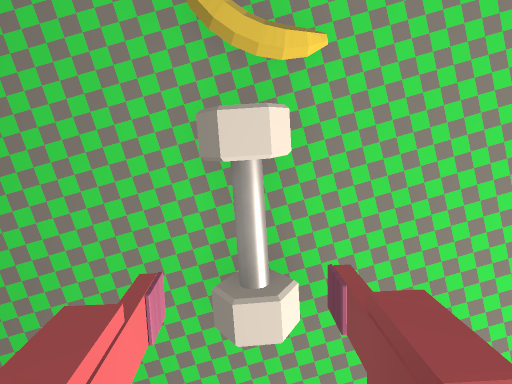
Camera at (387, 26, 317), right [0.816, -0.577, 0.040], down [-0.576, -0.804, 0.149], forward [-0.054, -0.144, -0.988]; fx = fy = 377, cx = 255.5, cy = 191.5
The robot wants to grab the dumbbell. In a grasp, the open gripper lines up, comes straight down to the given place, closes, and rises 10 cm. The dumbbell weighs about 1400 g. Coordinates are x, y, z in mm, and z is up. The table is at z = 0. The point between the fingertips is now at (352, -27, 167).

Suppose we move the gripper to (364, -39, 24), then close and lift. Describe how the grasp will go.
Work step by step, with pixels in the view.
Open fingertips: (222, 222) and (307, 218)
Their height above the table: 24 mm
Way in: clear.
The fingers overlap it by 18 mm from their tips.
Width at the pads: 24 mm
Once gripped, the pads press on it head-on.
Weight: about 1400 g
Center of mass: (250, 221), 1 mm horizontally from the middle of where it's gripped
The pads can hold that.
Answer: It's held firmly, and lifts cleanly.
